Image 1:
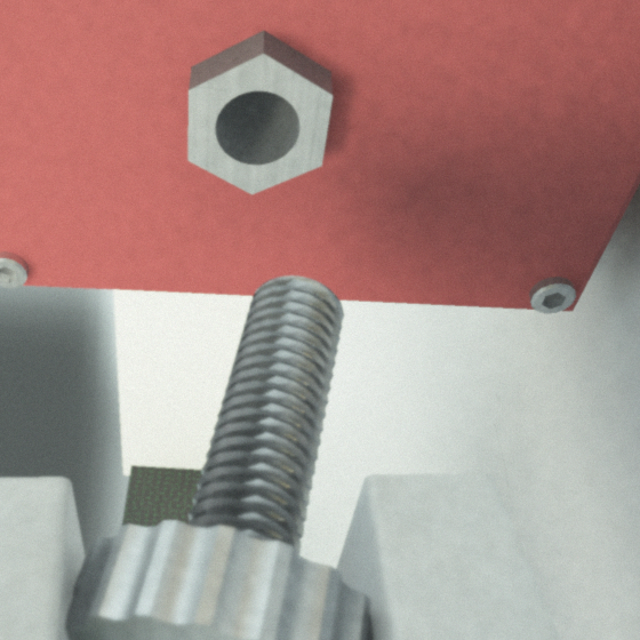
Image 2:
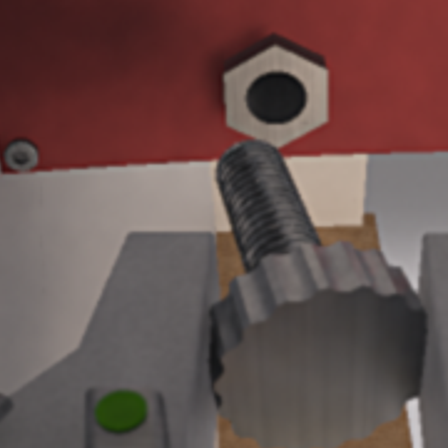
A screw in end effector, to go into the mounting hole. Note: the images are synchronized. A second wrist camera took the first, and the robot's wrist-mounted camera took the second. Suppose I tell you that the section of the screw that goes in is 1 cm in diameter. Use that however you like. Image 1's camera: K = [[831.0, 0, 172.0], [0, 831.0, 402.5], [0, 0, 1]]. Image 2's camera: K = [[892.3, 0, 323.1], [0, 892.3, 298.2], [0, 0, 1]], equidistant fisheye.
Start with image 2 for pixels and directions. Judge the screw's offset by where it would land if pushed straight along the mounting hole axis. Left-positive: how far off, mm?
4.7 mm
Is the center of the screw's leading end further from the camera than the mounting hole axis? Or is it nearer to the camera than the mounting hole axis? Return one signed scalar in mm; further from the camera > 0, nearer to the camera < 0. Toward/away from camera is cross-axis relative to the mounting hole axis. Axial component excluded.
-3.6
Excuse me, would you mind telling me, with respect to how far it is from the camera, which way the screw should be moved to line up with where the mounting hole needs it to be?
Farther from the camera
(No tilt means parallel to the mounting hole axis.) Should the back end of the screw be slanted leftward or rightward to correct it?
It should be slanted leftward.
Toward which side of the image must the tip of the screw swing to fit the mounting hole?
Right
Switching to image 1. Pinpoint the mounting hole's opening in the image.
[257, 129]
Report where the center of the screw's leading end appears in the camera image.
[297, 308]
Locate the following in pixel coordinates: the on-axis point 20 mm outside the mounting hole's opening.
[254, 238]
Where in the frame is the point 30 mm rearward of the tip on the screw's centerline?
[237, 561]
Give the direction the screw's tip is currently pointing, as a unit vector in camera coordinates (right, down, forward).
[0.25, -0.76, 0.59]
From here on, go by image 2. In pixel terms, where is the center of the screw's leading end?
[249, 168]
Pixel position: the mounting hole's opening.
[276, 98]
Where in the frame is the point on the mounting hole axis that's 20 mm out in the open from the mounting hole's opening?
[282, 162]
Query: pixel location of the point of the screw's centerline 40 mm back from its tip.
[325, 369]
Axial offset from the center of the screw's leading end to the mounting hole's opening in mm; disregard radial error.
26.6 mm
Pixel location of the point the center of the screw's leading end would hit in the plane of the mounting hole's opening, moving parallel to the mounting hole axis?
[246, 80]
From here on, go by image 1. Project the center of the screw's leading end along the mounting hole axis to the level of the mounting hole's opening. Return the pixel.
[293, 155]
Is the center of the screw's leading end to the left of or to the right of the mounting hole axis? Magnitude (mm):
right, 4.4 mm
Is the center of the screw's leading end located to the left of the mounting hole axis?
no
